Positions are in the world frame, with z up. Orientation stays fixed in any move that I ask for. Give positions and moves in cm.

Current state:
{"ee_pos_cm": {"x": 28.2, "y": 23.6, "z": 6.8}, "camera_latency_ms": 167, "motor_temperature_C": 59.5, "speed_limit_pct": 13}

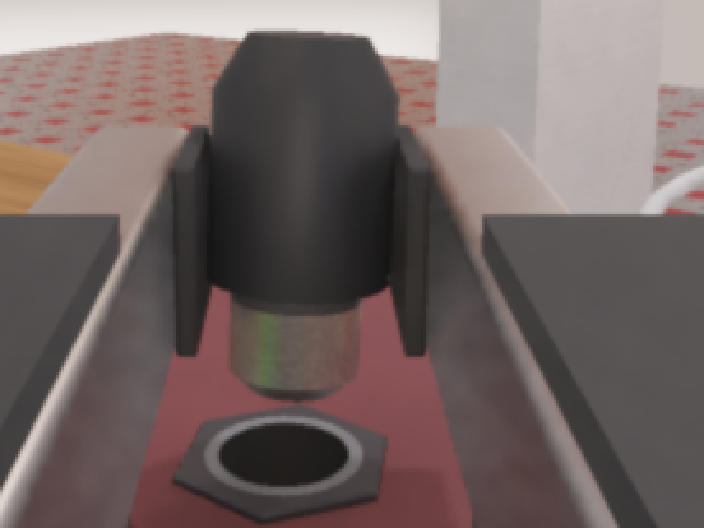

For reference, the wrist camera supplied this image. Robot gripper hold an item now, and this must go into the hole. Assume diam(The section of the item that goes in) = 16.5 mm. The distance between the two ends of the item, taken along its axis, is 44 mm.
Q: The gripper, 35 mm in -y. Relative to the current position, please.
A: {"x": 0.0, "y": -3.5, "z": 0.0}

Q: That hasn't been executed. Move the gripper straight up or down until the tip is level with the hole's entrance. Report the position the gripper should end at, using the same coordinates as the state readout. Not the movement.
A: {"x": 28.2, "y": 23.6, "z": 5.8}
